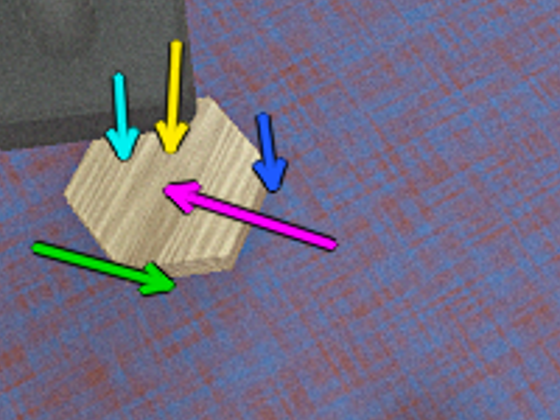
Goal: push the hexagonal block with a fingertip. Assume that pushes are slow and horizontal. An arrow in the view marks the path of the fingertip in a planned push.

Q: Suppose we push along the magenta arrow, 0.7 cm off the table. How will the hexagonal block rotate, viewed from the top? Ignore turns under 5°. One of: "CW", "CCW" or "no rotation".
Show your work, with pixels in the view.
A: The push goes from [331, 244] to [170, 190].
In the view, it goes mostly left.
The center of mass is at [170, 188].
The push's line passes through the center of mass.
Pushing left, through the center of mass, slides it with almost no turn.
Answer: no rotation
